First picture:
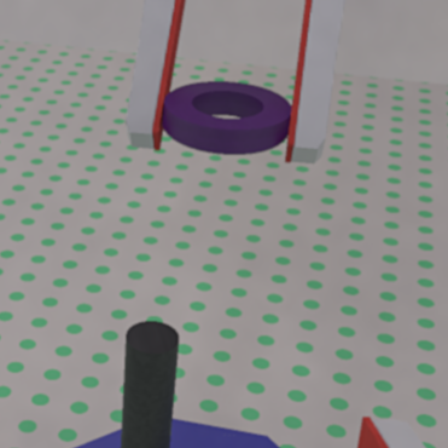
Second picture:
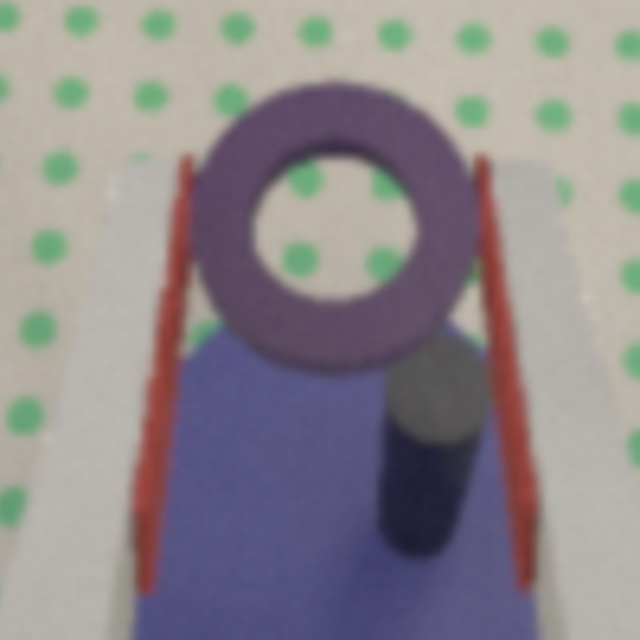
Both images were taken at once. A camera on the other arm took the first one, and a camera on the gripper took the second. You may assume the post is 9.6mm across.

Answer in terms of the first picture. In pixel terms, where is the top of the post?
(152, 336)
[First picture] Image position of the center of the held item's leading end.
(224, 129)
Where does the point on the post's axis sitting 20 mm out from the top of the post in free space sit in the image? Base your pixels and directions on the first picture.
(158, 241)
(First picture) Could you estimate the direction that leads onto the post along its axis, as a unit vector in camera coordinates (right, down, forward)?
[0.02, 0.82, 0.57]
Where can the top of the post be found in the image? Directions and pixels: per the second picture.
(439, 386)
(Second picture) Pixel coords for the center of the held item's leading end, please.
(334, 235)
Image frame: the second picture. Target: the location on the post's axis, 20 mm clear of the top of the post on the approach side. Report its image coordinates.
(450, 319)
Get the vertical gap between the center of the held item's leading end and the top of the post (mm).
41.1 mm
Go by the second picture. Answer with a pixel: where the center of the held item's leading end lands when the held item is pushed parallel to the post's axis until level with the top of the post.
(338, 394)
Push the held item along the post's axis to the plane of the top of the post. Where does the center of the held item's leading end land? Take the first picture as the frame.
(202, 342)
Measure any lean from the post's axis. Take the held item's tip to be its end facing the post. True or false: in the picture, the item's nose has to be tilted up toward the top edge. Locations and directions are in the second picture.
False
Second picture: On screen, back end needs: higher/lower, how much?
Higher, 2°
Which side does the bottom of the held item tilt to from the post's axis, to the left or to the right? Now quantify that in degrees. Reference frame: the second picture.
Right, 1°
